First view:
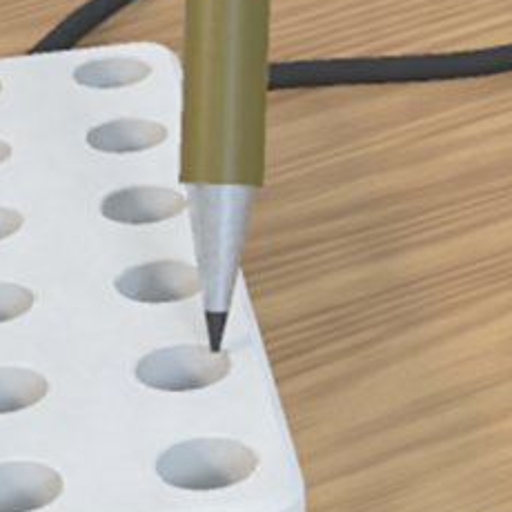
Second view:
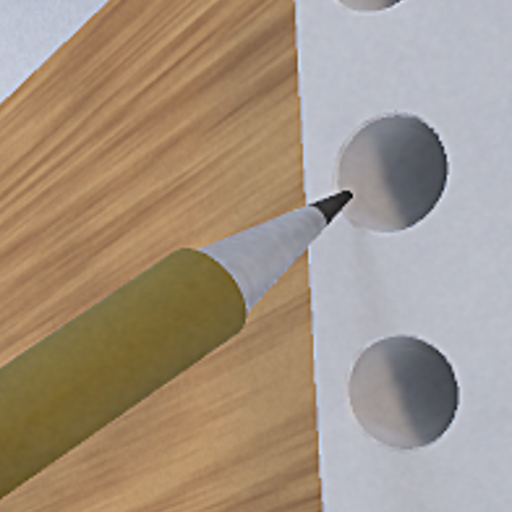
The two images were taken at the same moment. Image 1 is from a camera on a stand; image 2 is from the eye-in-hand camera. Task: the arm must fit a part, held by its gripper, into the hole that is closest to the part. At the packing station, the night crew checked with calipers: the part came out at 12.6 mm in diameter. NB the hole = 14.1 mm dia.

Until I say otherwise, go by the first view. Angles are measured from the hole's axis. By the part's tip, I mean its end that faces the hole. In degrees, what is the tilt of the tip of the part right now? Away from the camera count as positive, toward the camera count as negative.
-26.9°

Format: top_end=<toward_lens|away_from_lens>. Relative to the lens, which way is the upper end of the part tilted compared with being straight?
top_end=away_from_lens

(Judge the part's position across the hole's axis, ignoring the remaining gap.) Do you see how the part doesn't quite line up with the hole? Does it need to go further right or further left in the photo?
It needs to go further left.

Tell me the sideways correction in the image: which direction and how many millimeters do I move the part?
Left, 4.9 mm

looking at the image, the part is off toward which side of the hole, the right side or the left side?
the right side

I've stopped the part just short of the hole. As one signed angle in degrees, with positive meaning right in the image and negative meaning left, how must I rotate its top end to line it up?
-6.7°

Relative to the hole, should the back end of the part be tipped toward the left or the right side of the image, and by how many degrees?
Toward the left side, 6.7 degrees

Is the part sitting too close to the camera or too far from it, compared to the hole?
Too far

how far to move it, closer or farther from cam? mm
closer, 2.1 mm

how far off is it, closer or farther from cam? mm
farther, 2.1 mm
